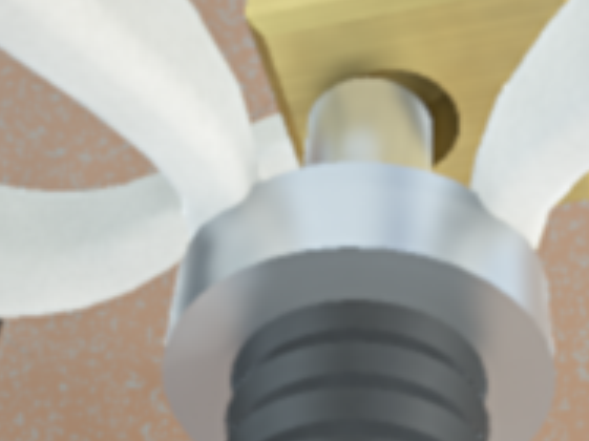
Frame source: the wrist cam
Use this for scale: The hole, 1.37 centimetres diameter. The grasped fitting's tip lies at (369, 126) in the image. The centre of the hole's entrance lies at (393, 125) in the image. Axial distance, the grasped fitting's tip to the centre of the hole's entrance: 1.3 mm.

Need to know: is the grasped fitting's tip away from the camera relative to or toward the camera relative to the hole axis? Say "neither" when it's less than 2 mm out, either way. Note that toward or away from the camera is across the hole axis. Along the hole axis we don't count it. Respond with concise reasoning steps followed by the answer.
Tip at (369, 126), hole at (393, 125)
Gap along the axis ≈ 1.3 mm
Pushed straight in, it lands at (369, 118)
Its miss has a component of 6.2 px toward the camera
Scale that way ≈ 7.96 px/mm
Offset = 6.2 / 7.96 = 0.8 mm
Final answer: neither
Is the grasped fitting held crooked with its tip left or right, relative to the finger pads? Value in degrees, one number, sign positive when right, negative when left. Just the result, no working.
0
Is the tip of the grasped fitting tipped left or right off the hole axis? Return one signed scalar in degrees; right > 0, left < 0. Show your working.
Tip at (369, 126)
30 mm back along its center line: (360, 346)
If it were straight, that would be at (360, 346)
The difference has a component of 0.0 px left
At about 11.87 px/mm, that's 0.0 / 11.87 = 0.0 mm
Its rear end leans asin(0.0 / 30) = 0° that way
Final answer: 0
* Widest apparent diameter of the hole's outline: 134 px
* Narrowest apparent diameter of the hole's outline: 108 px
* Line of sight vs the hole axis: 37°
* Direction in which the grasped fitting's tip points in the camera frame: [0.01, -0.74, 0.67]
